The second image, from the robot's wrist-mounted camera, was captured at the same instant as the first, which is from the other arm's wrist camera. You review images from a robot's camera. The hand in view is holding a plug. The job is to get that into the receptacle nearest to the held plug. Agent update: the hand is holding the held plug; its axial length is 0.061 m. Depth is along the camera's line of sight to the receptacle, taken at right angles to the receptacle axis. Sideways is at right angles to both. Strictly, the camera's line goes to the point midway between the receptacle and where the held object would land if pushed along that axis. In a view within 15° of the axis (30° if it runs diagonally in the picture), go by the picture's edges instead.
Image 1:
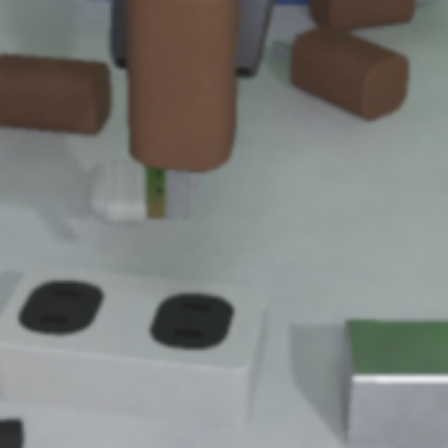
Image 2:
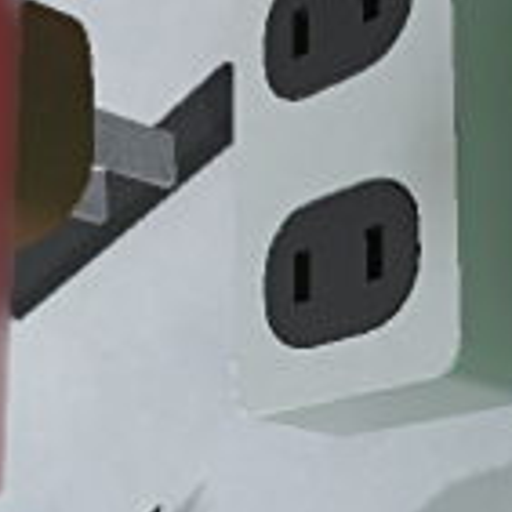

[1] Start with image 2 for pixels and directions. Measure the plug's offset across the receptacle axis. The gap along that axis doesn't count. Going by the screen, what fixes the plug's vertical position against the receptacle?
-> Bring it lower
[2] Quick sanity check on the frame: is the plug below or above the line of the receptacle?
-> Above
